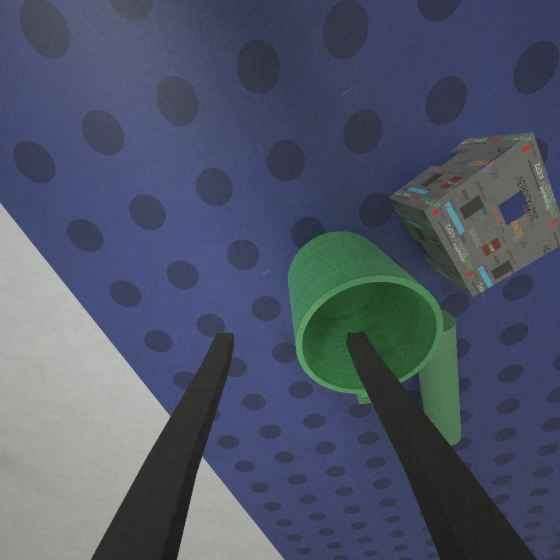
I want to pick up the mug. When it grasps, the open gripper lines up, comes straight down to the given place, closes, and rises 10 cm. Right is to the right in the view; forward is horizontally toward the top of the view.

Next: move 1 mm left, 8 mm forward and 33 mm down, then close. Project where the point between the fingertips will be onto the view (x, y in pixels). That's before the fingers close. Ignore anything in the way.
(285, 297)

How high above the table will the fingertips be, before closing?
48 mm

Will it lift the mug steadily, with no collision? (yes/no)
yes

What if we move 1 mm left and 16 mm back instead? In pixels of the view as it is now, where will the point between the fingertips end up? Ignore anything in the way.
(289, 360)

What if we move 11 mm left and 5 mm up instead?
(272, 345)

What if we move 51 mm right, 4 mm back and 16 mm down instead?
(368, 326)
